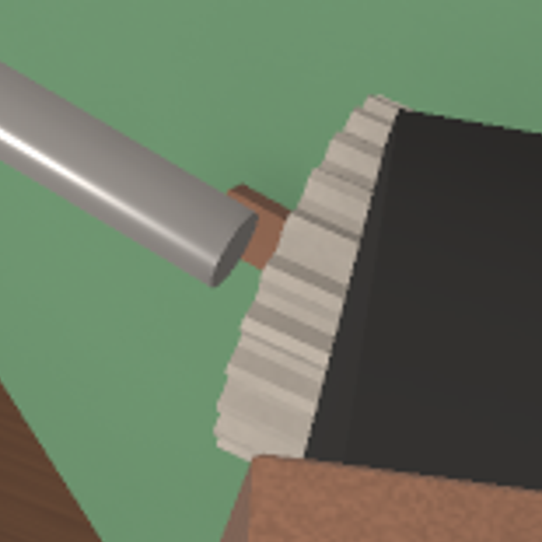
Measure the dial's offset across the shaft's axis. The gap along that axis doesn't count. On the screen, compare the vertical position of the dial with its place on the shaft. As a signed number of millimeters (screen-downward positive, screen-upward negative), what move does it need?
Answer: +1 mm

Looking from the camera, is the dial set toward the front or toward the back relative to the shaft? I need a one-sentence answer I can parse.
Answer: It is set toward the front.

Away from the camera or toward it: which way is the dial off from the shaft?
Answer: toward

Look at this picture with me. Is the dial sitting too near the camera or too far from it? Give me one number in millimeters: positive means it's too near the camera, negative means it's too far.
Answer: +4 mm

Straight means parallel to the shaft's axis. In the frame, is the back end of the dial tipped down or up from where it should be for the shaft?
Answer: up

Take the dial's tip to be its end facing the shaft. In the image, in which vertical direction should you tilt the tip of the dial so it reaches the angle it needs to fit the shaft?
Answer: Up

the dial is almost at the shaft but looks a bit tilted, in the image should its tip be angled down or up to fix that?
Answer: its tip should be angled up.
